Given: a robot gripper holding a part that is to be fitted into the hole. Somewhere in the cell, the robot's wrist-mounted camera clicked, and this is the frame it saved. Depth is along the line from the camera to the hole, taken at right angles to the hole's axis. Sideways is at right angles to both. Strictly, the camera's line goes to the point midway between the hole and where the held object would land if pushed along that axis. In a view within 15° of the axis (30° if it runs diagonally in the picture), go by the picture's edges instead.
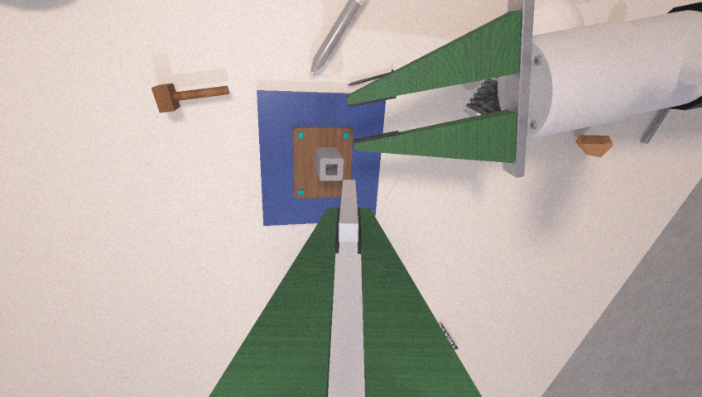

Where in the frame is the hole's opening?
(331, 169)
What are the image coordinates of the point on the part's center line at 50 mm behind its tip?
(348, 209)
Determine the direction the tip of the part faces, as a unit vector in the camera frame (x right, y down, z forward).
[0.00, -0.26, 0.97]
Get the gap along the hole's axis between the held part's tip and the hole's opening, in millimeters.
19.8 mm
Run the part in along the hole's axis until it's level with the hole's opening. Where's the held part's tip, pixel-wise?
(343, 175)
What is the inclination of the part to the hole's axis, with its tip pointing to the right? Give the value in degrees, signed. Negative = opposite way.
7
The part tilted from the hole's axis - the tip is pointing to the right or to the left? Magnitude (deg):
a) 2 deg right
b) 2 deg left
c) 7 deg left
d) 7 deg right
d
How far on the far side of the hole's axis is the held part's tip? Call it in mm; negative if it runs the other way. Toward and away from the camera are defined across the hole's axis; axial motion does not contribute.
7.0
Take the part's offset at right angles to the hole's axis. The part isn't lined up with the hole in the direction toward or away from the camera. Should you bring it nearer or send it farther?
Nearer
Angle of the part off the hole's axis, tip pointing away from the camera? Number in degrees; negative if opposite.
13
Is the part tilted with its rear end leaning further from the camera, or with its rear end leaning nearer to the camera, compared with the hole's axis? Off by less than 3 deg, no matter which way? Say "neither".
Nearer
